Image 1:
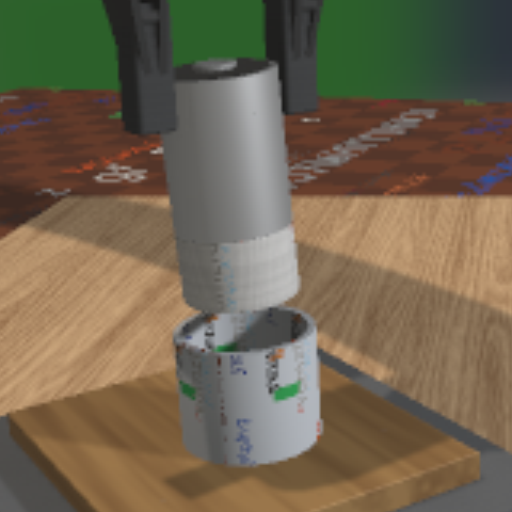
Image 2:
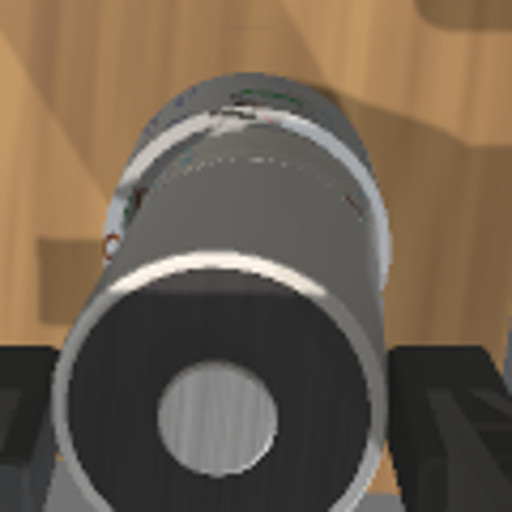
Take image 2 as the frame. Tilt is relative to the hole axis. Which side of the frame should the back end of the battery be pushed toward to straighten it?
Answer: Right
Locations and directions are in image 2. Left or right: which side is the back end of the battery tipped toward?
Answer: Left
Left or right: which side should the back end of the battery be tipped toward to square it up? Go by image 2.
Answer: Right
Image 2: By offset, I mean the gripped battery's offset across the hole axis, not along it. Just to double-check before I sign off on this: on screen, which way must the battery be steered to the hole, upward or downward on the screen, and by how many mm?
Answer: Downward, 2 mm
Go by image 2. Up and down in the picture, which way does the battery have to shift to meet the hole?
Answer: Down
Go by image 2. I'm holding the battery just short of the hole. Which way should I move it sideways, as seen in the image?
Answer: Left.
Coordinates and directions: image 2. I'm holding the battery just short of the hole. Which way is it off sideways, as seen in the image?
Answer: Right.
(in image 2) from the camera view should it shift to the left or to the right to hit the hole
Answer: to the left
